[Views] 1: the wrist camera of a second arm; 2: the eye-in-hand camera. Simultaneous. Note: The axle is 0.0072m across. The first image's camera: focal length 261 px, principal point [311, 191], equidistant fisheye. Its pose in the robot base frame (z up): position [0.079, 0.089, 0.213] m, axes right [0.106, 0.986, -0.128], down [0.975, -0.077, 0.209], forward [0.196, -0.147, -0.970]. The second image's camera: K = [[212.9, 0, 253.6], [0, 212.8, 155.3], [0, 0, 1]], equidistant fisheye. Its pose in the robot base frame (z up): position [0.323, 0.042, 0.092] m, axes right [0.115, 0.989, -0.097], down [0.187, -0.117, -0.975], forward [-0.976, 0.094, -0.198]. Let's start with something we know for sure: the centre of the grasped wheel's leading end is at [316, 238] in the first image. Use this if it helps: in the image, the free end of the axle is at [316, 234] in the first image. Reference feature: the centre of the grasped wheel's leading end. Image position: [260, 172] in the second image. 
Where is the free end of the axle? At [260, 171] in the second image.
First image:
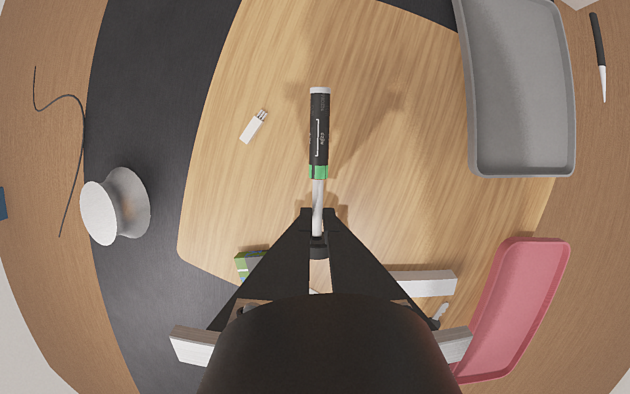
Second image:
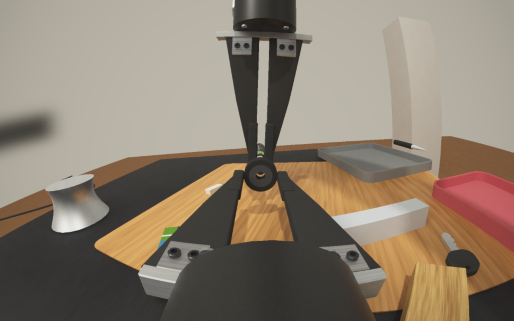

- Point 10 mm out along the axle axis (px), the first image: [316, 246]
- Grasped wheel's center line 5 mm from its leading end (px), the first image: [316, 244]
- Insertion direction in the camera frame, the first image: [0.02, -0.97, -0.26]
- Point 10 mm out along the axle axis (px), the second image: [260, 174]
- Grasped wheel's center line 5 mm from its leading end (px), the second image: [260, 174]
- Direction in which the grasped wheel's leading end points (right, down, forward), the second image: [0.02, -0.26, 0.97]
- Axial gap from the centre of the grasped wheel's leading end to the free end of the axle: 3.1 mm
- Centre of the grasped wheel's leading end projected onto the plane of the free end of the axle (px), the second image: [260, 171]
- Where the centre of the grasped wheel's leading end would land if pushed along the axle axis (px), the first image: [316, 234]
